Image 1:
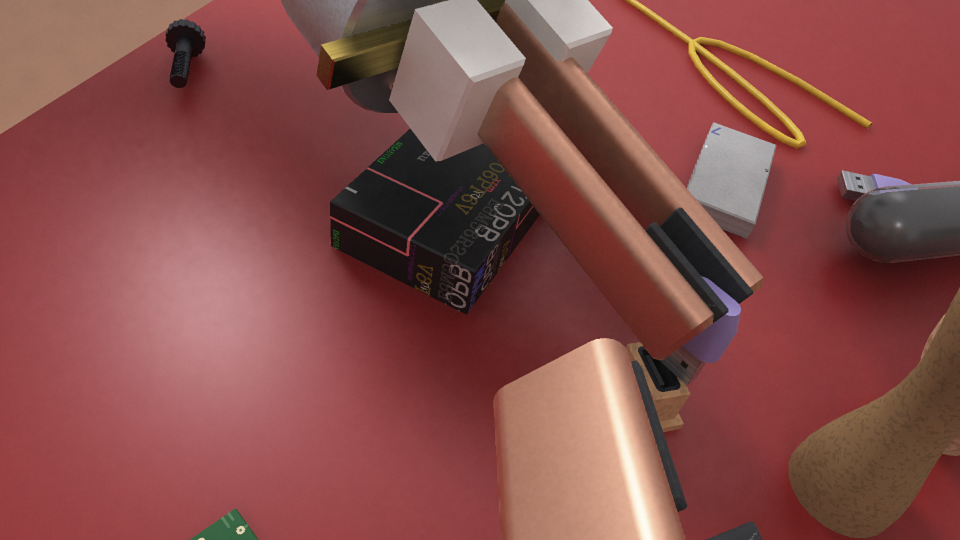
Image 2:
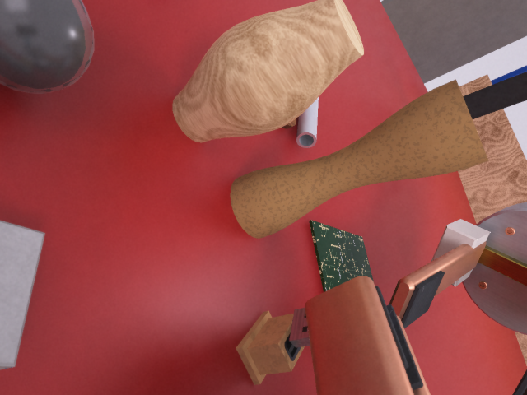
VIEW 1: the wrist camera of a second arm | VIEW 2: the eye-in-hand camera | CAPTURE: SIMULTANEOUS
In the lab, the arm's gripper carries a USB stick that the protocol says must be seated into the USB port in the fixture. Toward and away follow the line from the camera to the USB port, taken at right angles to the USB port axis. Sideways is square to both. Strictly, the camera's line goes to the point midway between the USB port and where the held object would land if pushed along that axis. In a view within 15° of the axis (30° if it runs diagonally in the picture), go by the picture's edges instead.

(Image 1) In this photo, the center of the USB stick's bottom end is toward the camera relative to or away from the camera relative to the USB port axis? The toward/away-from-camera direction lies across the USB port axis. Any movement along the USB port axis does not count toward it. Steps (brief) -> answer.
Image 1: tip at (674, 366), USB port at (658, 367)
Image 2: tip at (294, 328), USB port at (295, 340)
Let g be the gap along the axis, d the offset away from image 1's camera, and s the offset to the right in image 1
s ≈ 3.3 mm
In image 1 it looks 2.4 mm out along the axis: 0.65 g + 0.76 d - 0.01 s = 2.4
In image 2 it looks 0.4 mm out along the axis: 0.86 g - 0.49 d + 0.15 s = 0.4
Solving: g = 1.2 mm, d = 2.2 mm
Answer: Away
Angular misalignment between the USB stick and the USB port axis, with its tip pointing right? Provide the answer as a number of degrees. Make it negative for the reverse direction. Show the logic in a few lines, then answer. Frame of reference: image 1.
Tip at (674, 366)
10 mm back along its center line: (687, 343)
If it were straight, that would be at (687, 343)
The difference has a component of 0.0 px right
At about 4.11 px/mm, that's 0.0 / 4.11 = 0.0 mm
Its rear end leans asin(0.0 / 10) = 0° that way
Answer: 0
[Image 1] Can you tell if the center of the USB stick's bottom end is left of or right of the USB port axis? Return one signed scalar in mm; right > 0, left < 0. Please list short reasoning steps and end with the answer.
Tip at (674, 366), USB port at (658, 367)
Gap along the axis ≈ 1.1 mm
Pushed straight in, it lands at (673, 368)
Its miss has a component of 12.8 px right
Scale that way ≈ 3.93 px/mm
Offset = 12.8 / 3.93 = 3.3 mm
Answer: +3.3
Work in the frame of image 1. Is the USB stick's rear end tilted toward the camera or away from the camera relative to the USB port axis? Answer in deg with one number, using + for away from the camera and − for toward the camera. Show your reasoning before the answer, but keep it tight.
If it were straight, the USB stick would be seen about 41° from end-on
It's seen about 41° from end-on
Its rear end leans 41 - 41 = 0°
Answer: 0
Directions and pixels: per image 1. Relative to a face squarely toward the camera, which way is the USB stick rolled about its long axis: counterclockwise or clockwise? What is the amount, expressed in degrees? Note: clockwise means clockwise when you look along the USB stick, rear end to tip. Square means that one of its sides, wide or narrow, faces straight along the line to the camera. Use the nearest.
Clockwise, 16°
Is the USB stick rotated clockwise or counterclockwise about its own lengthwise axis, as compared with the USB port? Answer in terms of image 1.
Counterclockwise
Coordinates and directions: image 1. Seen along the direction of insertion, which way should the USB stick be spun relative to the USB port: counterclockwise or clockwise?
It should be spun clockwise.
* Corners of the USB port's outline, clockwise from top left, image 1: (641, 350), (657, 347), (676, 385), (660, 388)
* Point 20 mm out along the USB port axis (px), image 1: (684, 321)
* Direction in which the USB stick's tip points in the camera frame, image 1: [-0.13, 0.67, 0.73]
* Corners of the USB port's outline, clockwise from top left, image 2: (298, 323), (304, 335), (292, 358), (286, 345)
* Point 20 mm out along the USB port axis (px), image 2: (349, 331)
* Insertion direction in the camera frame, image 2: [-0.80, 0.32, 0.50]
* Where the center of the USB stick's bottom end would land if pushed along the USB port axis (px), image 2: (292, 328)
